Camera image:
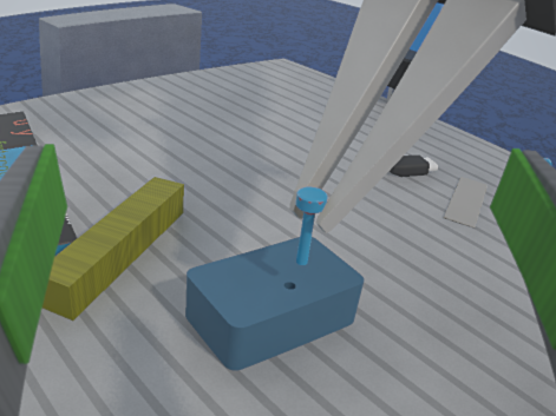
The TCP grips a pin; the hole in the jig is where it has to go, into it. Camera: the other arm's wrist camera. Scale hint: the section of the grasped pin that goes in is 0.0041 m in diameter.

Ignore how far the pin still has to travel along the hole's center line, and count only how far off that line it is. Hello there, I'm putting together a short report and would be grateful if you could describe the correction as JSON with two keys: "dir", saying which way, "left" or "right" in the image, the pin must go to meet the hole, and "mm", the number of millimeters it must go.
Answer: {"dir": "left", "mm": 2.8}
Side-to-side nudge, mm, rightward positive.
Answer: -2.8 mm
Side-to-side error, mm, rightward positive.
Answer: 2.8 mm
